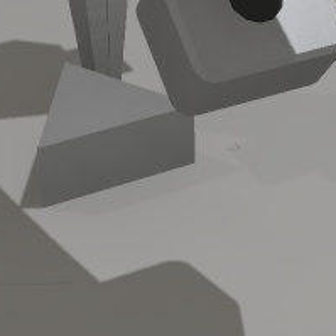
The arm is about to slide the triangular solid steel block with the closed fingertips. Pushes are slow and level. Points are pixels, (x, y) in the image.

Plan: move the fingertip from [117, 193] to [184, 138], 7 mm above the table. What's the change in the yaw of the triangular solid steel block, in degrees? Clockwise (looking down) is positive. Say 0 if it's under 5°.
-22
